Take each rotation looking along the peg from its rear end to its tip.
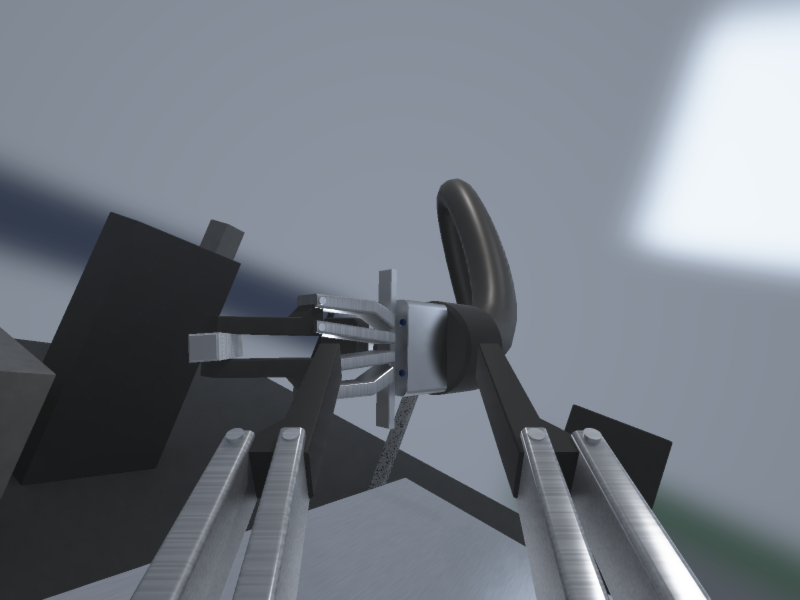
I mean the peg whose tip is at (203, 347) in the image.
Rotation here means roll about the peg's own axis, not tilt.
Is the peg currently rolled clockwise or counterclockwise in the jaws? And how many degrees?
Clockwise, 4.9 degrees
